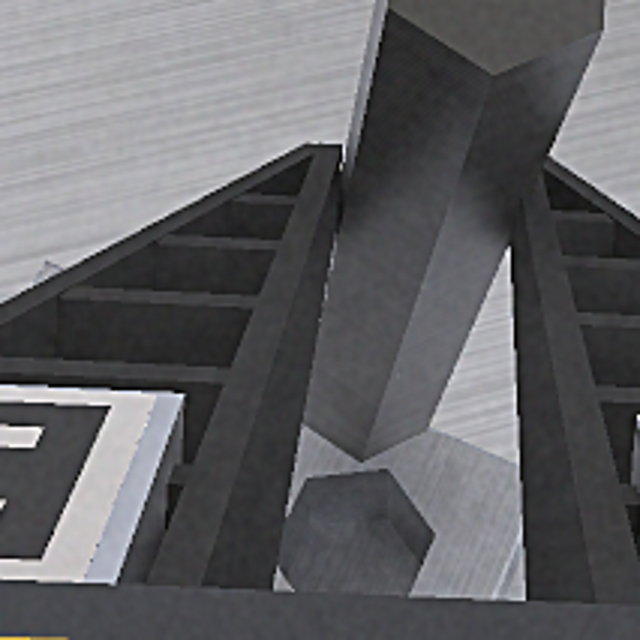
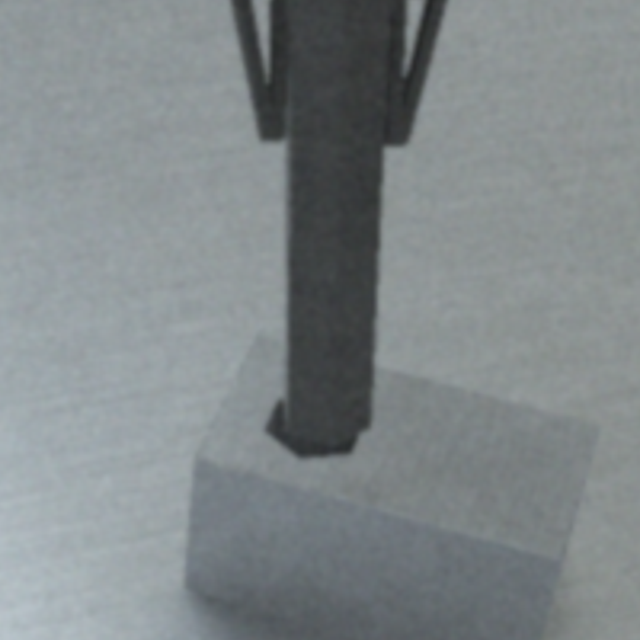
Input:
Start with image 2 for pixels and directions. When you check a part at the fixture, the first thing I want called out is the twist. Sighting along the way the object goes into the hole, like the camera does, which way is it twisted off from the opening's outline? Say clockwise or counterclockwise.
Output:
counterclockwise
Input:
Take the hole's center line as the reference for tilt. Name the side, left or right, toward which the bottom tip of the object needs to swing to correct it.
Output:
left
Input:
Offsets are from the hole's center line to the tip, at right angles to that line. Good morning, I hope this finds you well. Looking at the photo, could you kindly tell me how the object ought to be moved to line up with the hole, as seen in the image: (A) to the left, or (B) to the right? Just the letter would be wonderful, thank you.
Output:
A
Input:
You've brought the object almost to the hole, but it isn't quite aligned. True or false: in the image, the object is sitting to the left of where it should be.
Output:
False
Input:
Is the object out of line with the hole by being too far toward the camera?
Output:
Yes
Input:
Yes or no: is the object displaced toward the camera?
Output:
Yes
